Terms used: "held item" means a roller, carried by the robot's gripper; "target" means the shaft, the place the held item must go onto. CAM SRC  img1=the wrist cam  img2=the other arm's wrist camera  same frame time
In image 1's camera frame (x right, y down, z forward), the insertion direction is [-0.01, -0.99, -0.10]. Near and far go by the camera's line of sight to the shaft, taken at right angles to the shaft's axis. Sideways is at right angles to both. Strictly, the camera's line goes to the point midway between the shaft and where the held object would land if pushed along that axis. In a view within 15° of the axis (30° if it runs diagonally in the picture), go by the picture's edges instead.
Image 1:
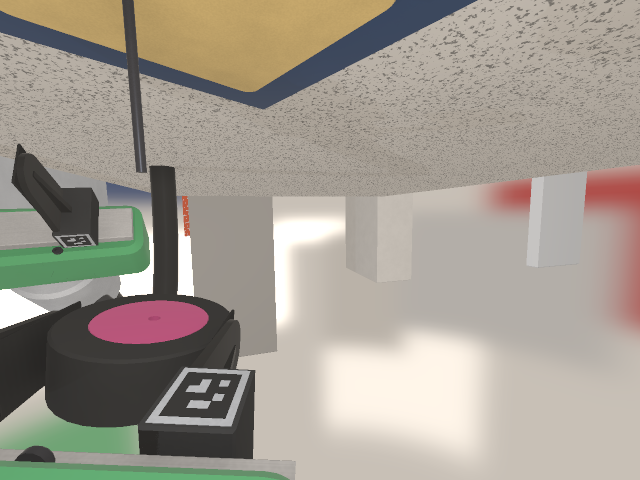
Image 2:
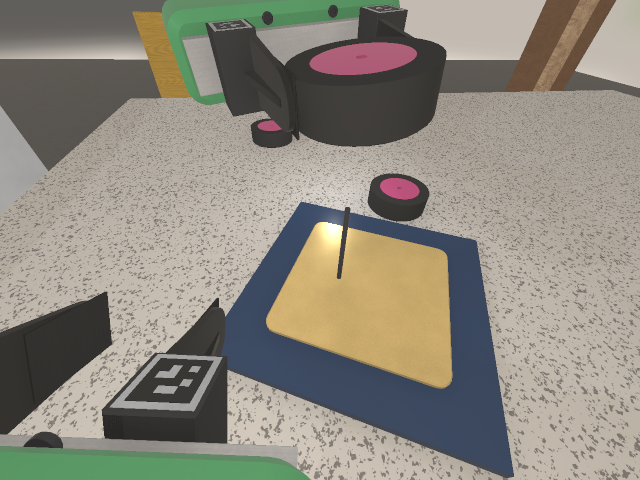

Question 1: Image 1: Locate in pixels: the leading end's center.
[154, 318]
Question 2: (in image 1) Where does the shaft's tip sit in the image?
[141, 172]
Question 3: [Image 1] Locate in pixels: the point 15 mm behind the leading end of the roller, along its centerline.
[151, 356]
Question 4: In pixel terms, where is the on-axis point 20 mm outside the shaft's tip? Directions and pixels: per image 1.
[146, 231]
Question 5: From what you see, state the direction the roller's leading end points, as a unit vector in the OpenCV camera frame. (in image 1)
[0.14, -0.98, -0.11]
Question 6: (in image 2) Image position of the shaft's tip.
[347, 208]
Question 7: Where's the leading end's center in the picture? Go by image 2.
[361, 112]
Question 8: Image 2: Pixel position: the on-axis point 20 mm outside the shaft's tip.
[351, 176]
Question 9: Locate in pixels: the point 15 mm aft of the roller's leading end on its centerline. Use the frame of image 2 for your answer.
[361, 71]
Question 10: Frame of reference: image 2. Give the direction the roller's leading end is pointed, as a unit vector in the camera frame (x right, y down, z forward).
[0.11, 0.68, 0.72]
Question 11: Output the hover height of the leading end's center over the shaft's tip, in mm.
52.5 mm
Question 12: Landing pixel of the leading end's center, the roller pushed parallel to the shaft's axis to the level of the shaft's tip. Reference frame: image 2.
[348, 212]
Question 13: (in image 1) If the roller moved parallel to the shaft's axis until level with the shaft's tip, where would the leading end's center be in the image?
[142, 173]
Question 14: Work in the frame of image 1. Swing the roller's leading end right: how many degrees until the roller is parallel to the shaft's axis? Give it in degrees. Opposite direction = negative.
-7
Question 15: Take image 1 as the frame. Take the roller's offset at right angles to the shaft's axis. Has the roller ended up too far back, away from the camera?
Yes
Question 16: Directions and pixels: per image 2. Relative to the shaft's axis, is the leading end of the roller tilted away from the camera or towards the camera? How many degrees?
Away, 6°
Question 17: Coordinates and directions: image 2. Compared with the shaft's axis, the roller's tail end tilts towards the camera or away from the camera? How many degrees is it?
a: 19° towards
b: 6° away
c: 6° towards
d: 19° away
c
